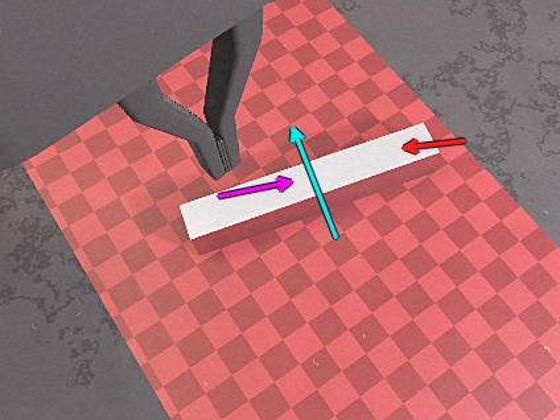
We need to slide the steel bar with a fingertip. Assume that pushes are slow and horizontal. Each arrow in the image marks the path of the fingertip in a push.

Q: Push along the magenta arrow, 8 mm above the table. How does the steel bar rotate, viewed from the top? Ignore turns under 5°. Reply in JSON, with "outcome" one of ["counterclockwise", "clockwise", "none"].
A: {"outcome": "none"}
